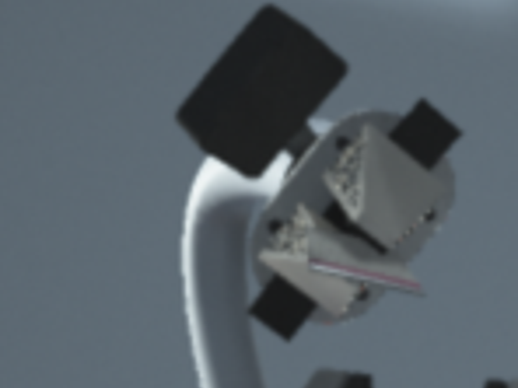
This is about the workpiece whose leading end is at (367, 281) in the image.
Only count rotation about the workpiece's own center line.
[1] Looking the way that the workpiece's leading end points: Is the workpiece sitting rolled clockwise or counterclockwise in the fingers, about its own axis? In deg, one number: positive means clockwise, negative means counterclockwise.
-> 24.7
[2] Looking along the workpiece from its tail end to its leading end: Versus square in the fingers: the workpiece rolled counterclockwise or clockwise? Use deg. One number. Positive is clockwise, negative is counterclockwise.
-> 24.7
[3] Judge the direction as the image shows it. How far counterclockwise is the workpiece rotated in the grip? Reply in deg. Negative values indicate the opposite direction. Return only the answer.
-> 24.7
